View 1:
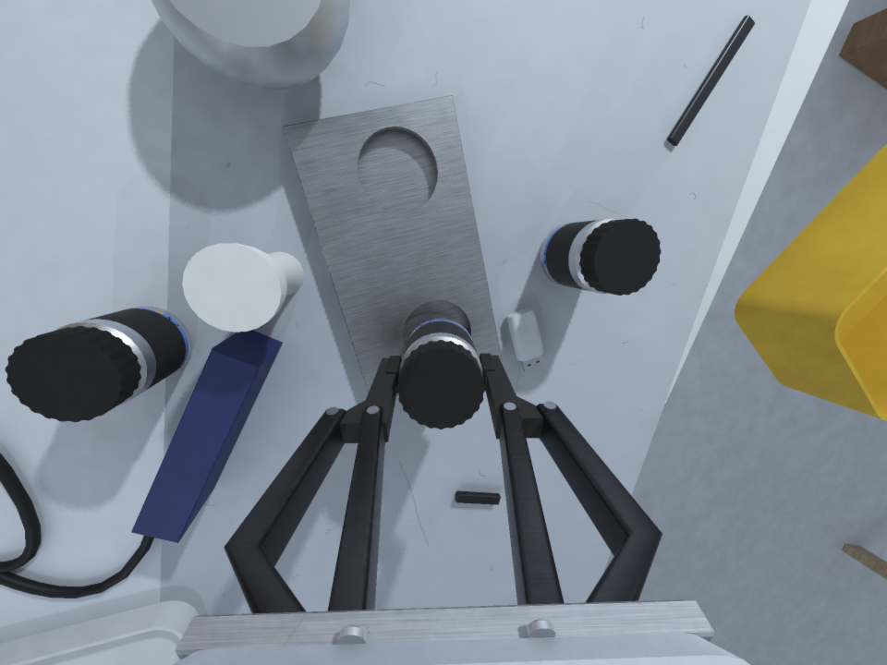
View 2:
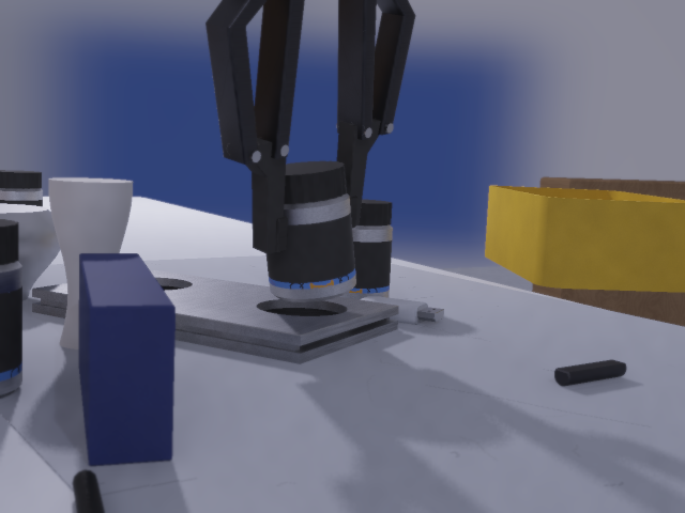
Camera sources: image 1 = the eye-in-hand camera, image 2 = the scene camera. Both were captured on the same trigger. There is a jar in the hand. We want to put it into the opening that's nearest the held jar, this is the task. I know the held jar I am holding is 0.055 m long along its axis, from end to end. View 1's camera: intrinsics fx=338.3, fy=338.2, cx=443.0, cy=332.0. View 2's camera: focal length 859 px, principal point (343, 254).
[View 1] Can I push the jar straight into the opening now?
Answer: Not yet. Swing the jar's rear end 10° right, pivoting on its leading end. Shift the jar 7.0 mm up in the image. Then guide it straight in.
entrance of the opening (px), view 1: (437, 334)
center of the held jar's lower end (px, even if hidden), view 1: (440, 350)
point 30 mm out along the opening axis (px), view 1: (448, 349)
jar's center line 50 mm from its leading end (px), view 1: (441, 385)
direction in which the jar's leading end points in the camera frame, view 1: [-0.02, -0.25, 0.97]
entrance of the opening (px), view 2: (302, 307)
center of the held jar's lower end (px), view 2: (313, 290)
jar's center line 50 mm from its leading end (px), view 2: (303, 178)
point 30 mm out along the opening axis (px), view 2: (304, 241)
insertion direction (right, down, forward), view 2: [-0.05, 0.99, 0.12]
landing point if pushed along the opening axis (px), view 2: (312, 309)
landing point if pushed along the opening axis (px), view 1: (437, 346)
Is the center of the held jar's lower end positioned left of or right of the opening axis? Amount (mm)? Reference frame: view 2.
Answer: right, 4.8 mm
